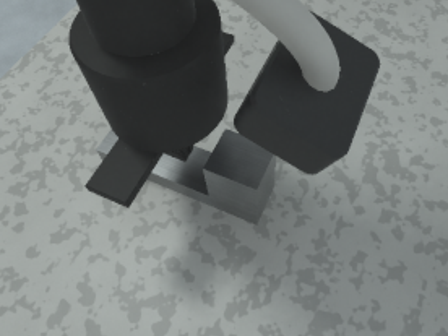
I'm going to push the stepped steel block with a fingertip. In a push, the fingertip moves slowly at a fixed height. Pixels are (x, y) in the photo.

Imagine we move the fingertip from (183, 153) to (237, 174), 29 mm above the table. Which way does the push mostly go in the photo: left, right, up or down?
right

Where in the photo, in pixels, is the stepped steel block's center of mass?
(205, 170)

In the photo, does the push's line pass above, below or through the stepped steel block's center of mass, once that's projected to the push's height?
Through it

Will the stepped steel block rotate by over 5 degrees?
No.
